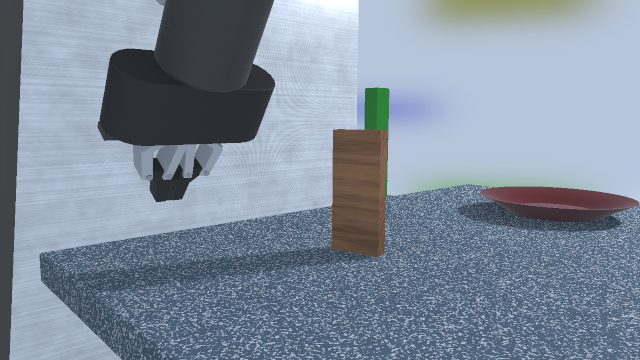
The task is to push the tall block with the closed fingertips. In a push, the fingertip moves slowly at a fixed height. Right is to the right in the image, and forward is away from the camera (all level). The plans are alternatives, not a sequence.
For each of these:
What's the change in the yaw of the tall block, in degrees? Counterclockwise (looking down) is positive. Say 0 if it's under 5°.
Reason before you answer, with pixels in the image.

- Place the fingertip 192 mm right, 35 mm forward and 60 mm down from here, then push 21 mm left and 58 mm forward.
Center of mass: [358, 191]
Path: [401, 257] to [370, 240]
Looking along the push, its line passes 13 mm right of the center of mass.
Pushing on the right turns it counterclockwise.
Answer: 27

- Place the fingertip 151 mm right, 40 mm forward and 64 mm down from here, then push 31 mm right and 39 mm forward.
Center of mass: [358, 191]
Path: [353, 260] to [383, 248]
Looking along the push, its line passes 24 mm right of the center of mass.
Pushing on the right turns it counterclockwise.
Answer: 39
